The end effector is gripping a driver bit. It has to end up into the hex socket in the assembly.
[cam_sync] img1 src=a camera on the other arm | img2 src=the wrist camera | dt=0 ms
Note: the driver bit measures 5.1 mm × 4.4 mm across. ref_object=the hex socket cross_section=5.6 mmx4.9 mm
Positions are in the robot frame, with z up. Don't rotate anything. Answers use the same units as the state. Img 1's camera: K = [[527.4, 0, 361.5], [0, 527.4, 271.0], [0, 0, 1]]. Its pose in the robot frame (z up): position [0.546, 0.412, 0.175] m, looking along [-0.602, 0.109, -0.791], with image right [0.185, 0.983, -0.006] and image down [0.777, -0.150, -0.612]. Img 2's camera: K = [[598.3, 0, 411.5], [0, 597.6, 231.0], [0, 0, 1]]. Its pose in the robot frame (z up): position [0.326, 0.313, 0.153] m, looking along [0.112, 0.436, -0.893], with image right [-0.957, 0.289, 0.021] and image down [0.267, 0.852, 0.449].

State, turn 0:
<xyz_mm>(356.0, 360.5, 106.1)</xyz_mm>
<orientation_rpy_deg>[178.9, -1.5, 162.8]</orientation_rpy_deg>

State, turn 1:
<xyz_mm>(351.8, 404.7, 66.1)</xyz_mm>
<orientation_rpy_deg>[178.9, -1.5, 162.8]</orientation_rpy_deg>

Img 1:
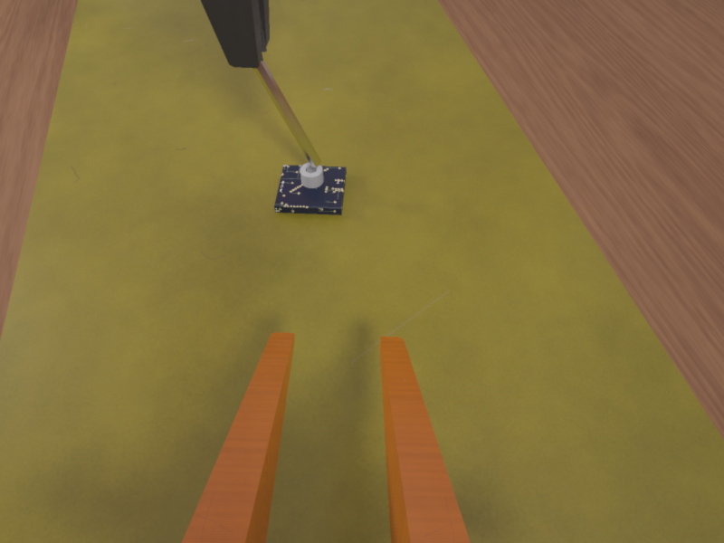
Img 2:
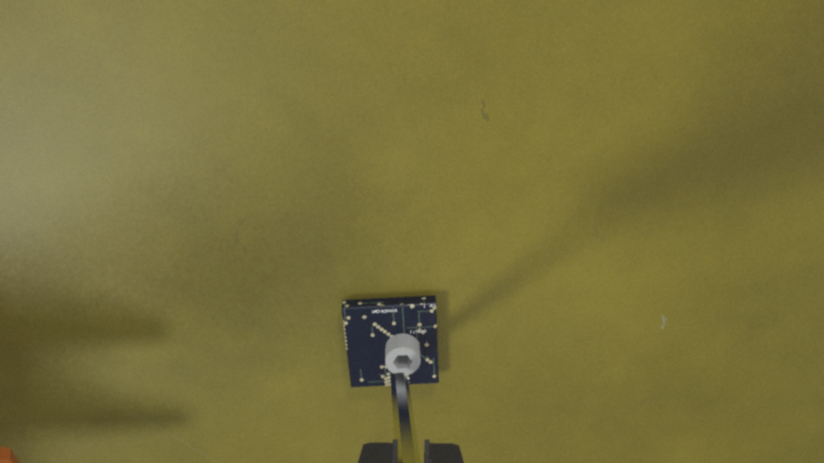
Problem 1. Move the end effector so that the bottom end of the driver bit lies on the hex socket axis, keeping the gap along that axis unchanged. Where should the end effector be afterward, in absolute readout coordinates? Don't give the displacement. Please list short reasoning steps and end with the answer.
Now at (351.8, 404.7, 66.1)
Move by (-1.9, -2.7, 0.0)
x: 351.8 - 1.9 = 349.9
y: 404.7 - 2.7 = 402.0
z: 66.1 + 0.0 = 66.1
Final answer: (349.9, 402.0, 66.1)
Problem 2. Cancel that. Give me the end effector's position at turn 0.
(356.0, 360.5, 106.1)
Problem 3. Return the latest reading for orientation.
[178.9, -1.5, 162.8]
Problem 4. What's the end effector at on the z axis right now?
66.1 mm
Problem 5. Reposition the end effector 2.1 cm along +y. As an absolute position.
(351.8, 425.7, 66.1)
